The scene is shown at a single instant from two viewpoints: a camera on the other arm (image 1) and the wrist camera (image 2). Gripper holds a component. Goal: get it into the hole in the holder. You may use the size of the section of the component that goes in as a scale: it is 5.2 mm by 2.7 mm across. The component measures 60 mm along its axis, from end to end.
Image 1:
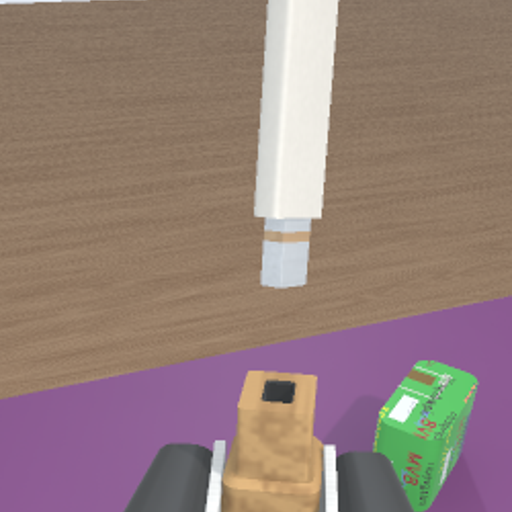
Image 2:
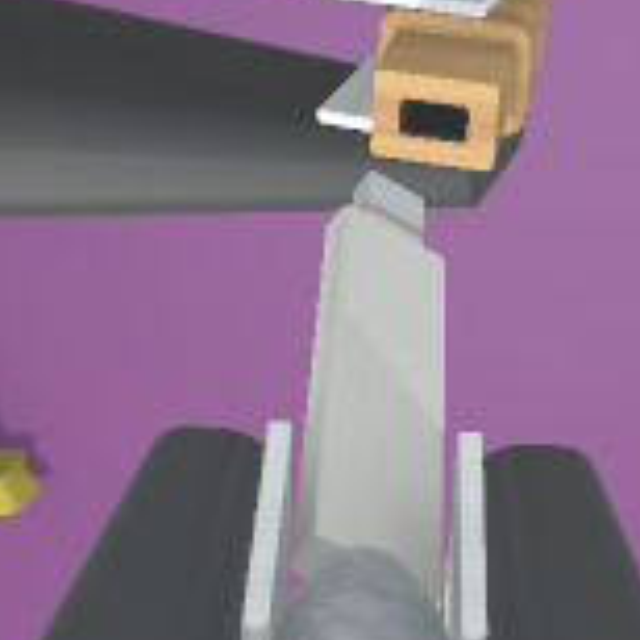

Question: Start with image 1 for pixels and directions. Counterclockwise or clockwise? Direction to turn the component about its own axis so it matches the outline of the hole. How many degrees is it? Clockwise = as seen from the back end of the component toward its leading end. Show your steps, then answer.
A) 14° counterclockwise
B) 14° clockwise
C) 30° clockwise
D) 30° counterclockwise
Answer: Across its leading end, its midline runs from (273, 283) to (293, 286)
Matched to the hole, that would run from (271, 283) to (295, 285)
So it's rolled about 30° clockwise
=> D

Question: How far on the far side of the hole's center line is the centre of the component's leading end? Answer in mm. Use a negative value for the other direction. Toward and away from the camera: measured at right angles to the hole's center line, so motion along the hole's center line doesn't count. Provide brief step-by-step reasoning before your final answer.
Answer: Image 1: leading end at (283, 284), hole at (279, 391)
Image 2: leading end at (388, 195), hole at (433, 120)
Let g be the gap along the axis, d the offset away from image 1's camera, and s the offset to the right in image 1
s ≈ -0.2 mm
In image 1 it looks 12.0 mm out along the axis: 0.91 g + 0.42 d = 12.0
In image 2 it looks -1.3 mm across the axis (right is positive): 0.95 d + 0.32 s = -1.3
Solving: g = 13.8 mm, d = -1.3 mm
=> -1.3

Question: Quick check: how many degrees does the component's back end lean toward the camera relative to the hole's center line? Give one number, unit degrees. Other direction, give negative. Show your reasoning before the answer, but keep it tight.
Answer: If it were straight, the component would be seen about 72° from end-on
It's seen about 82° from end-on
Its back end leans 82 - 72 = 10° away from the camera, so its leading end points toward the camera
=> -10

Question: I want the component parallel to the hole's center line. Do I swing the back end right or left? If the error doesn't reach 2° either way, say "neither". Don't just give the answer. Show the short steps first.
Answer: Leading end at (283, 284)
30 mm back along its center line: (303, 7)
If it were straight, that would be at (299, 3)
The difference has a component of 4.7 px right
At about 9.61 px/mm, that's 4.7 / 9.61 = 0.5 mm
Its back end leans asin(0.5 / 30) = 1° that way, so its leading end points left
=> neither

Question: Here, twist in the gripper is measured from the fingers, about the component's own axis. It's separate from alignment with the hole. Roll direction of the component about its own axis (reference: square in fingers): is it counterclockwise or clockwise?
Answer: clockwise
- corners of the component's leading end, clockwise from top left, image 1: (260, 284), (286, 281), (306, 284), (280, 288)
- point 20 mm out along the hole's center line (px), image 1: (288, 228)
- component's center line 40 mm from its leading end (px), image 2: (370, 527)
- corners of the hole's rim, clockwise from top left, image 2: (403, 100), (466, 109), (463, 140), (401, 131)
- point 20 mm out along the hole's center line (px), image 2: (388, 237)
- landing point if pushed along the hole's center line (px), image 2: (419, 117)
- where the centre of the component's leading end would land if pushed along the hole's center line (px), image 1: (277, 395)

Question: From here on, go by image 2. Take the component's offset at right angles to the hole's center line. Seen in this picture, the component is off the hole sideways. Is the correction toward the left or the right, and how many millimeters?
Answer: Toward the right, 1.3 mm

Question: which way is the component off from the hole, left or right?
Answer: left
